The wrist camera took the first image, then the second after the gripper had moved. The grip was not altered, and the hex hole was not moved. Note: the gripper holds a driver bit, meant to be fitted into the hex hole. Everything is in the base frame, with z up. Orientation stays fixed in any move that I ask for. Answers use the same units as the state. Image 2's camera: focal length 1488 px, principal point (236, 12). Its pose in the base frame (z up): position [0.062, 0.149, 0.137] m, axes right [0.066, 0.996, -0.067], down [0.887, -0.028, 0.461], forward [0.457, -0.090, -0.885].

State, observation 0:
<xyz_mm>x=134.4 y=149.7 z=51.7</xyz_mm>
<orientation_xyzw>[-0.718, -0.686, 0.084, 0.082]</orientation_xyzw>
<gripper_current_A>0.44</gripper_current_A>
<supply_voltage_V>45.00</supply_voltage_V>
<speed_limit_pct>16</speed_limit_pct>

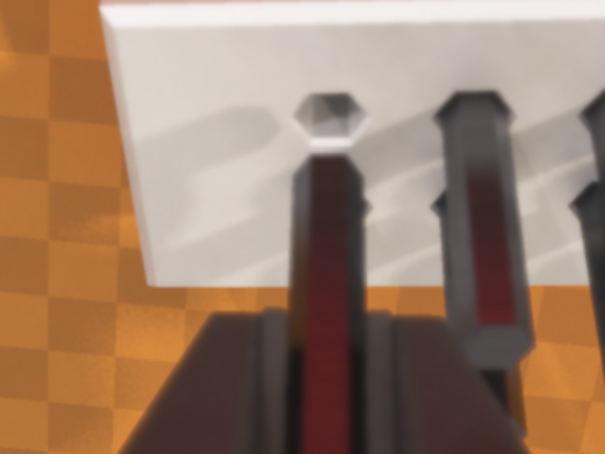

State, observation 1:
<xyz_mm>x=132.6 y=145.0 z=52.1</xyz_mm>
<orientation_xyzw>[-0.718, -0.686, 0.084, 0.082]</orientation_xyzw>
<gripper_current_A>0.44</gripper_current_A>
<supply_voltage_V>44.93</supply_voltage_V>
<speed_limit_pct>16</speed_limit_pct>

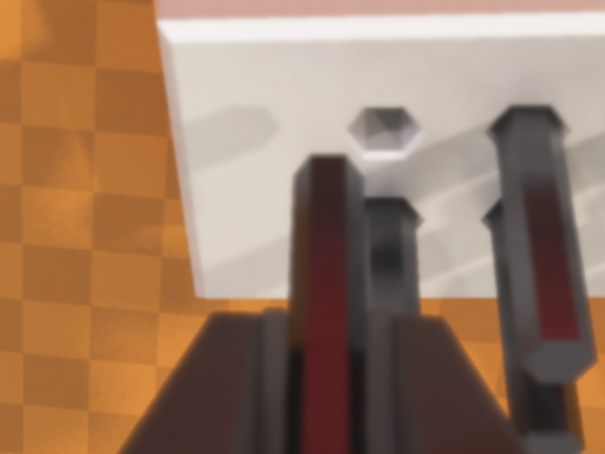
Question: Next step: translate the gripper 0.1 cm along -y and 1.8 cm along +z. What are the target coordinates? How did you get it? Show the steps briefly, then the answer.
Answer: Now at x=132.6 y=145.0 z=52.1
Move by x=0.0 y=-1.0 z=18.0
x: 132.6 + 0.0 = 132.6
y: 145.0 - 1.0 = 144.0
z: 52.1 + 18.0 = 70.1
So: x=132.6 y=144.0 z=70.1
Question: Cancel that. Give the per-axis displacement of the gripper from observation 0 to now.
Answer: x=-1.8 y=-4.7 z=0.4
